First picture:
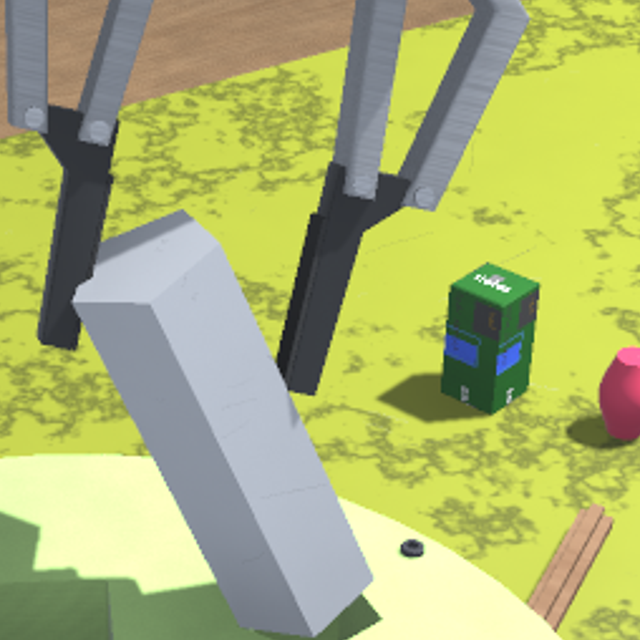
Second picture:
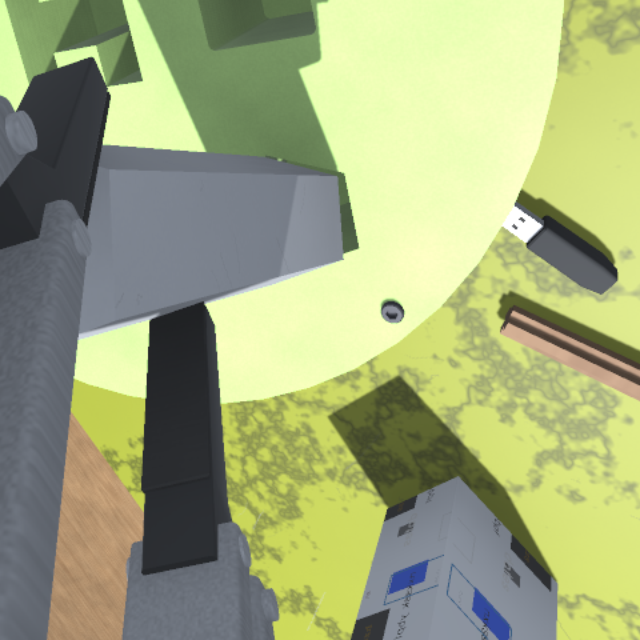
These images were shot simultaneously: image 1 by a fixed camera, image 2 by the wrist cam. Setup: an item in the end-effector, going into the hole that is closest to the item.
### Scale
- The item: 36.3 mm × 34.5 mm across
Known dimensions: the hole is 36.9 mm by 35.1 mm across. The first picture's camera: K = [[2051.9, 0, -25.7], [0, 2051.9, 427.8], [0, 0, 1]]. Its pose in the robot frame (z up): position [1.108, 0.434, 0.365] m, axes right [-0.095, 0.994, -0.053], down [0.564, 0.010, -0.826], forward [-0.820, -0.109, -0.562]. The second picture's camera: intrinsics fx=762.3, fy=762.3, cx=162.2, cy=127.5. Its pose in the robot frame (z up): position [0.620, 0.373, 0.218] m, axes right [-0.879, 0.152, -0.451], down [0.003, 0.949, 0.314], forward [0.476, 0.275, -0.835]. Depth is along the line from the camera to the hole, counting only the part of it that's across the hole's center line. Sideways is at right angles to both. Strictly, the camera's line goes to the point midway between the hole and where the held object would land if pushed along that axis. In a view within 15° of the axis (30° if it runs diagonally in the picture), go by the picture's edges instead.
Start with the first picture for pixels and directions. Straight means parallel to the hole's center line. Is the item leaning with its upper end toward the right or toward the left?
Its upper end is leaning toward the left.
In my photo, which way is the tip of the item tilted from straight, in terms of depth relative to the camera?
Away from the camera
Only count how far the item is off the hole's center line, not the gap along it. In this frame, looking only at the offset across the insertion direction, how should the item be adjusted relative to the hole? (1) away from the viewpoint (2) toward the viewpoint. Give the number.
1
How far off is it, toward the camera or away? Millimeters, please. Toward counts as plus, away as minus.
+1.0 mm
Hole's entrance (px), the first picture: (307, 607)
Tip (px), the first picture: (303, 588)
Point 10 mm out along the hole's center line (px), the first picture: (308, 577)
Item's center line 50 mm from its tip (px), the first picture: (233, 445)
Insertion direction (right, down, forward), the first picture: [0.05, 0.83, 0.56]
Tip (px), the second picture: (287, 219)
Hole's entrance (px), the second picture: (298, 213)
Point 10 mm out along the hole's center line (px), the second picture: (287, 228)
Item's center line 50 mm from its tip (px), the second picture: (202, 228)
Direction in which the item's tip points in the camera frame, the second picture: [0.52, 0.06, 0.85]
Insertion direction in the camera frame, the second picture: [0.45, -0.31, 0.84]
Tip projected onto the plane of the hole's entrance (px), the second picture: (294, 209)
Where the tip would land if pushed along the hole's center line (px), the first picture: (302, 610)
